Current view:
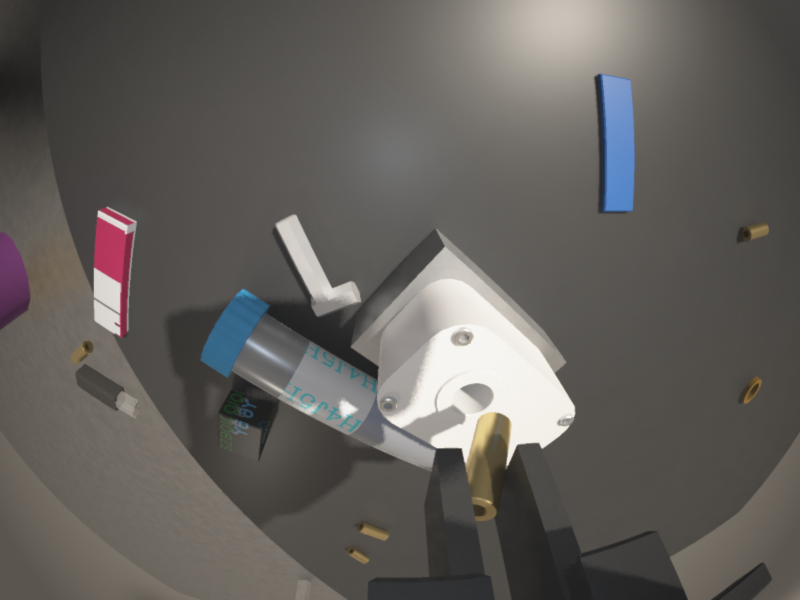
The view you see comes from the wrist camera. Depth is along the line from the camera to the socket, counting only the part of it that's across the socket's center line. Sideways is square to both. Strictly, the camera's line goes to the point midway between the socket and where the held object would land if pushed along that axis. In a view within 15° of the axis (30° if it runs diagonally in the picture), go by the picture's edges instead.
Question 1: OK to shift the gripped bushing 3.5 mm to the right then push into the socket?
Not yet. That move goes the wrong way. Swing the gripped bushing's rear end 19° to the right and 8° further from the camera, pivoting on its leading end. Shift the gripped bushing 3.5 mm to the left. Then slide it straight in.
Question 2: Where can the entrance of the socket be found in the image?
(472, 400)
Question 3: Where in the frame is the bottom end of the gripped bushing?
(494, 425)
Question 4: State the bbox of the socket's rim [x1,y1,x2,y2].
[451, 383, 493, 415]
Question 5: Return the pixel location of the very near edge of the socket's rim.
(467, 385)
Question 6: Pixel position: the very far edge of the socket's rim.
(477, 413)
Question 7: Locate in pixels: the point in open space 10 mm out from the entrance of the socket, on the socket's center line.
(479, 426)
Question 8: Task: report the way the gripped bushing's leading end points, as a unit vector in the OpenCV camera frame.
[0.34, -0.38, 0.86]
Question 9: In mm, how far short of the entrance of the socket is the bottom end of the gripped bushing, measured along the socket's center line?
12.0 mm
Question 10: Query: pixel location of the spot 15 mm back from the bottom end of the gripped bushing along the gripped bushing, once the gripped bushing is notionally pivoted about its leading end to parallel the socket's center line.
(509, 473)
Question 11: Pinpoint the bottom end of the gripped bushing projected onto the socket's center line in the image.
(481, 431)
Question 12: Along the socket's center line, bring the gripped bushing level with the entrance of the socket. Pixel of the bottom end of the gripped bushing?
(484, 394)
